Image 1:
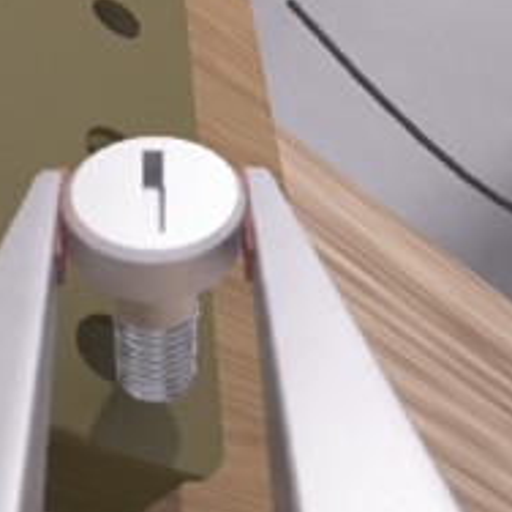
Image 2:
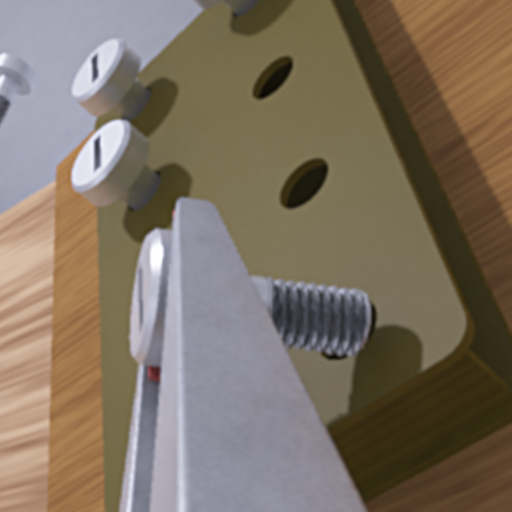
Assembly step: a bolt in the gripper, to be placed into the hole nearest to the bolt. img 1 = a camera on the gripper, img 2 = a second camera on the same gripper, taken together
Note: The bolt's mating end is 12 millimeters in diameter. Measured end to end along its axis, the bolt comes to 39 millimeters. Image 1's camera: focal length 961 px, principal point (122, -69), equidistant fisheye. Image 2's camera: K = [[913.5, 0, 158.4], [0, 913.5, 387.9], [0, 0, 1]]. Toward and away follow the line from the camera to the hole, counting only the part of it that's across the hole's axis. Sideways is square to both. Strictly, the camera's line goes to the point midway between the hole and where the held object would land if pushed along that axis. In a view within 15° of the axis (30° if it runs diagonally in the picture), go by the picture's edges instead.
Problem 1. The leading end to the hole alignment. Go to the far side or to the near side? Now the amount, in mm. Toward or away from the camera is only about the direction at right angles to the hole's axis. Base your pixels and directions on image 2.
7.3 mm to the far side
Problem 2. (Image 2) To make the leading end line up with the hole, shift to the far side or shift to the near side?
far side
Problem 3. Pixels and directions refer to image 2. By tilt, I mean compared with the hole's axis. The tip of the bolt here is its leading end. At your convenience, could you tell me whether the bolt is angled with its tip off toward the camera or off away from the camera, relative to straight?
Toward
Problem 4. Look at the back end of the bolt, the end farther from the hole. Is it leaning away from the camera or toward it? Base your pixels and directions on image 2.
Away
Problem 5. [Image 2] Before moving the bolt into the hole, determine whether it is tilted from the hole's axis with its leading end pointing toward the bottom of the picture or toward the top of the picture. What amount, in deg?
31° up
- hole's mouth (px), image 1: (112, 348)
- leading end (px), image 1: (155, 373)
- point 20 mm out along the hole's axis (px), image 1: (186, 279)
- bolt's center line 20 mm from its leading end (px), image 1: (154, 287)
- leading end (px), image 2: (358, 323)
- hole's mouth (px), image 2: (346, 328)
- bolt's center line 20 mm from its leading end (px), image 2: (247, 309)
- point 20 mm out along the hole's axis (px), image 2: (277, 271)
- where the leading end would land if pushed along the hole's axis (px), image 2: (374, 337)
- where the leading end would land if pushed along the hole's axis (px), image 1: (137, 388)
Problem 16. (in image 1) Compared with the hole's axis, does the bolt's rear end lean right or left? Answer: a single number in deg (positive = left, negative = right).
28
